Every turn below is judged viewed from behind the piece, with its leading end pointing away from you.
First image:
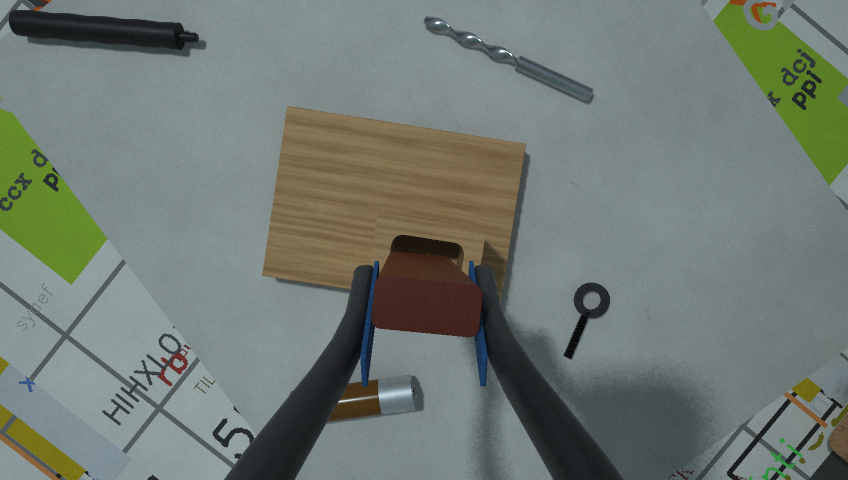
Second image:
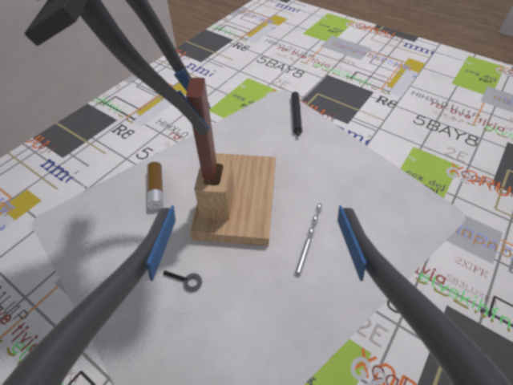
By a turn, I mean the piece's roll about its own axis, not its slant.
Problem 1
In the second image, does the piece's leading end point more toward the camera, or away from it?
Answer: away
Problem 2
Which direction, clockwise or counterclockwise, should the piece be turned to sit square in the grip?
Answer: counterclockwise
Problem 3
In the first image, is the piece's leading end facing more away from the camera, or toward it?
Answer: away
